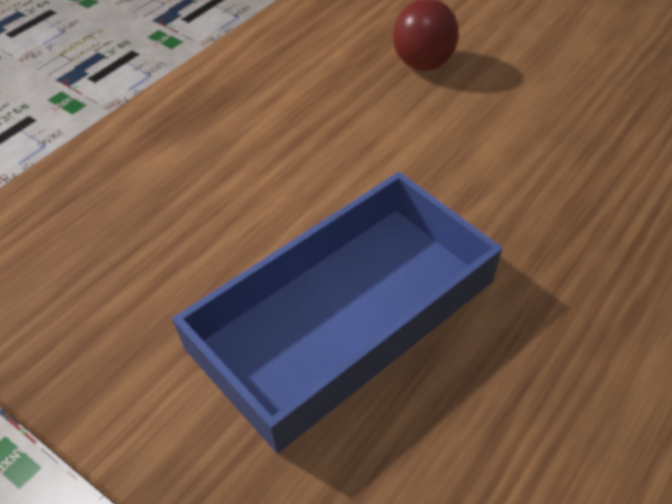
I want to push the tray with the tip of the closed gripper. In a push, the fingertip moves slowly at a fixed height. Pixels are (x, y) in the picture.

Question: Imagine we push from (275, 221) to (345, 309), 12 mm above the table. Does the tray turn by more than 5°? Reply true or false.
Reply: false
